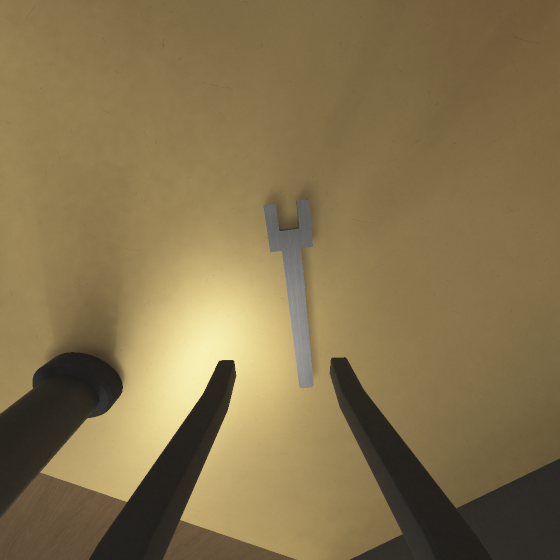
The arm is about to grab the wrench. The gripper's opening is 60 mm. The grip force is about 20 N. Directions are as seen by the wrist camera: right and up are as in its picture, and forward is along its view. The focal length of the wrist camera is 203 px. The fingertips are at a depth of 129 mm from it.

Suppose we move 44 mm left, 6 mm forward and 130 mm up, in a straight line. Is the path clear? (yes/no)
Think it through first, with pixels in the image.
Path of the gripper's tip: [282, 367] to [216, 167]
Height above the table: 97 mm to 44 mm
Nothing is in the way.
Answer: yes
